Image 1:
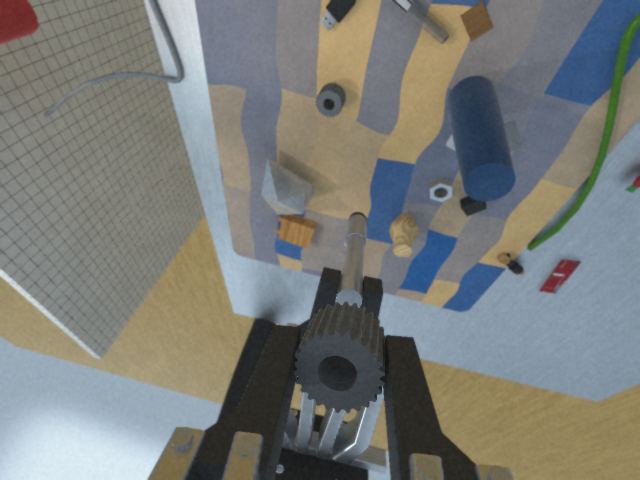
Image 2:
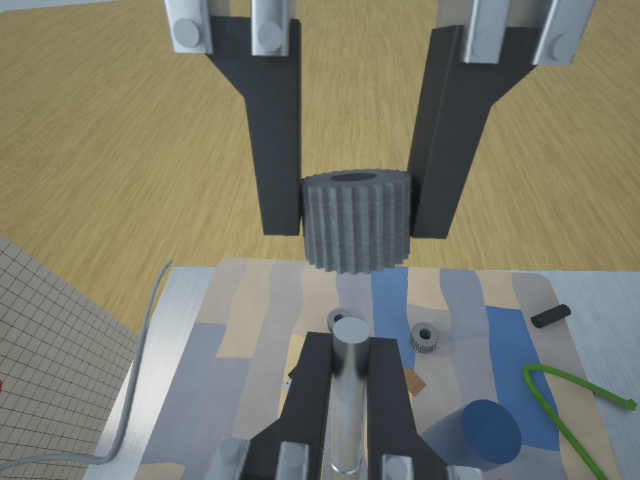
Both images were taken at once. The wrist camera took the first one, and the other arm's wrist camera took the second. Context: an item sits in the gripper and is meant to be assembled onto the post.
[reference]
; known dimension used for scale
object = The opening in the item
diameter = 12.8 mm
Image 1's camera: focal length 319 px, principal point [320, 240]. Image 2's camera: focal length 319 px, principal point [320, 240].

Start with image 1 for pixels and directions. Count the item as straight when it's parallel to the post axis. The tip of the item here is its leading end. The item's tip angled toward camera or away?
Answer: away

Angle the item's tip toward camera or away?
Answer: toward

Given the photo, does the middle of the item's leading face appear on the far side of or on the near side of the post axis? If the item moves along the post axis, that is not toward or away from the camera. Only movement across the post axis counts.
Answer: Near side

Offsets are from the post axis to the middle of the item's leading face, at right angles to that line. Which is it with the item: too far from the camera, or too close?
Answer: Too close to the camera, 1.5 mm.

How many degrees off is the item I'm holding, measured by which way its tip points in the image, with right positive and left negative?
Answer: 4°

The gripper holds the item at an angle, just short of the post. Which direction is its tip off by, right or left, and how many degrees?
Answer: Right, 4 degrees

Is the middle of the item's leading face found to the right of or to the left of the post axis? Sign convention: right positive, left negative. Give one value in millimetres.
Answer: 0.4
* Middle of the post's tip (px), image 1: [349, 300]
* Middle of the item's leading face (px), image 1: [346, 337]
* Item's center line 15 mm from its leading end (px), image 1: [340, 361]
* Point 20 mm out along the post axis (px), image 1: [346, 327]
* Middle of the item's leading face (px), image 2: [356, 251]
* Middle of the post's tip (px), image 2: [351, 329]
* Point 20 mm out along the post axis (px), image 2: [354, 278]
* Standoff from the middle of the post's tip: 28.1 mm
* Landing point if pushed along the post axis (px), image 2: [352, 326]
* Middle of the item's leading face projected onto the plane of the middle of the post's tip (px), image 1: [350, 297]
